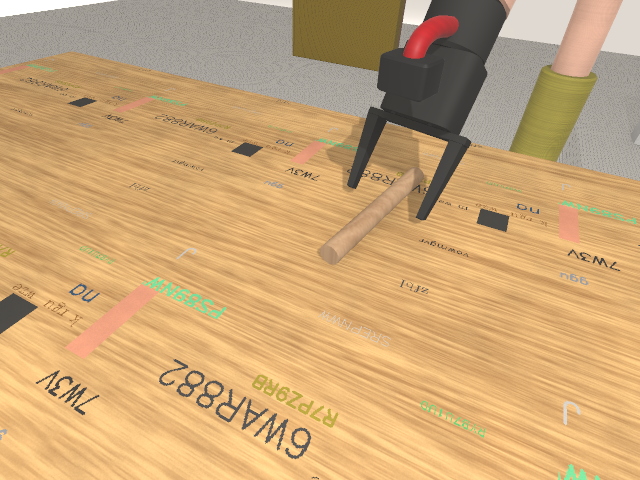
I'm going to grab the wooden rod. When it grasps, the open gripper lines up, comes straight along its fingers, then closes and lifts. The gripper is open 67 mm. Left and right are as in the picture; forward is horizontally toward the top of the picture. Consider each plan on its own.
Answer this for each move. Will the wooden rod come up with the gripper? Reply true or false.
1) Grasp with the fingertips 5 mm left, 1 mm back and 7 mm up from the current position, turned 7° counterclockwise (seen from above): false
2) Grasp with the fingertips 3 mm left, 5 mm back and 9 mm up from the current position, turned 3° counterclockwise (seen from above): false
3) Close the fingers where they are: true
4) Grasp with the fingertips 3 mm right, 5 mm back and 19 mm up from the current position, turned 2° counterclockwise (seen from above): false
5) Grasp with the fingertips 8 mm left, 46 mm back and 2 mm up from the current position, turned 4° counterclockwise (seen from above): true
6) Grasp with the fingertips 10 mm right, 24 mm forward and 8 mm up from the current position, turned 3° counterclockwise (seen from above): false
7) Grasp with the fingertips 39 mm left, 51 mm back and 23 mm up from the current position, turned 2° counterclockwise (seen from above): false
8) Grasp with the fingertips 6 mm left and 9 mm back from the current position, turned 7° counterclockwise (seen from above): true
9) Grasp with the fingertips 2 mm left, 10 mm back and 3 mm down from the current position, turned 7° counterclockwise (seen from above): true
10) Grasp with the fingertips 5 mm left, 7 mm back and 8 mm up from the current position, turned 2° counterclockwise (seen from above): false
